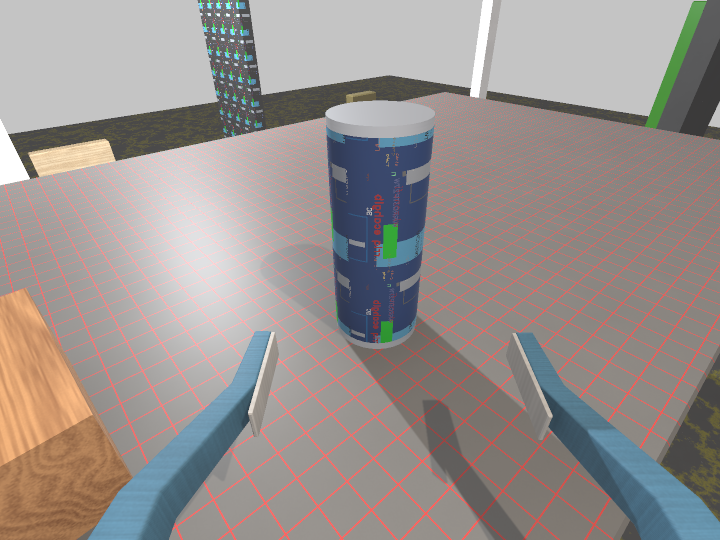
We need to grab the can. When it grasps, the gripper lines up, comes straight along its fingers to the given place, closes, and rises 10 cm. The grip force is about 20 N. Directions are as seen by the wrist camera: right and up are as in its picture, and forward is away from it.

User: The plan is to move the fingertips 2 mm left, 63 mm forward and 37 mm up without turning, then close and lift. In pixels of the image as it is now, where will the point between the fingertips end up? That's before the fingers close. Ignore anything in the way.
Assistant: (379, 255)

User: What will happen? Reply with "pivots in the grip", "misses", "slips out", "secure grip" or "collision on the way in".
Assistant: slips out

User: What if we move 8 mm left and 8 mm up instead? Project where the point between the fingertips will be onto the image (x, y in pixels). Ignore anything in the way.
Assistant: (372, 324)

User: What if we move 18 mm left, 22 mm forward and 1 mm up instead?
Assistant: (349, 332)
